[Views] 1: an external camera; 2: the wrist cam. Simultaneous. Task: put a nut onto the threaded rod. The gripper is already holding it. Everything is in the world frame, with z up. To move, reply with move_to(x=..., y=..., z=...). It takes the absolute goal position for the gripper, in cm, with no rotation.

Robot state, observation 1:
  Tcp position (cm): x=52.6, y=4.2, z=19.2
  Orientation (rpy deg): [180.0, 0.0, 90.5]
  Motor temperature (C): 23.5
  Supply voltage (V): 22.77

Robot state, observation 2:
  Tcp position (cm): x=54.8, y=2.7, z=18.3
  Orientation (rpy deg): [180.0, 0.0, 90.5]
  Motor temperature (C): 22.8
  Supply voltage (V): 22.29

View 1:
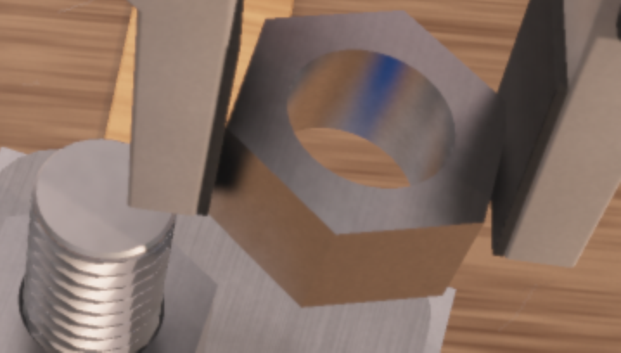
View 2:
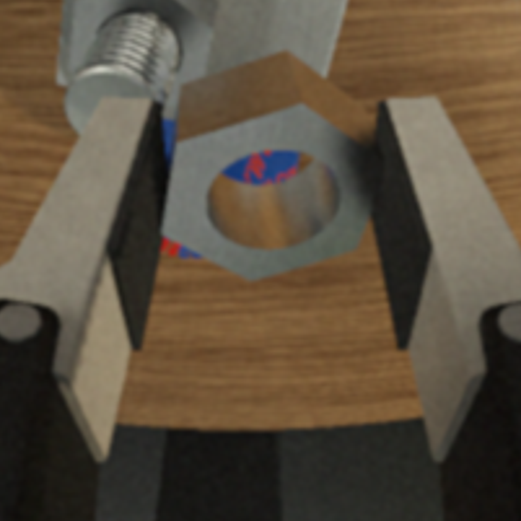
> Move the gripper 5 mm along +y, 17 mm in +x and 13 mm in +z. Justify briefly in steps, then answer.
Now at x=54.8, y=2.7, z=18.3
Move by x=1.7, y=0.5, z=1.3
x: 54.8 + 1.7 = 56.5
y: 2.7 + 0.5 = 3.2
z: 18.3 + 1.3 = 19.6
Answer: move_to(x=56.5, y=3.2, z=19.6)

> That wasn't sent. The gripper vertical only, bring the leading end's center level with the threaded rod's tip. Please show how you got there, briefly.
Now at x=54.8, y=2.7, z=18.3
Move by x=0.0, y=0.0, z=-0.7
x: 54.8 + 0.0 = 54.8
y: 2.7 + 0.0 = 2.7
z: 18.3 - 0.7 = 17.6
Answer: move_to(x=54.8, y=2.7, z=17.6)
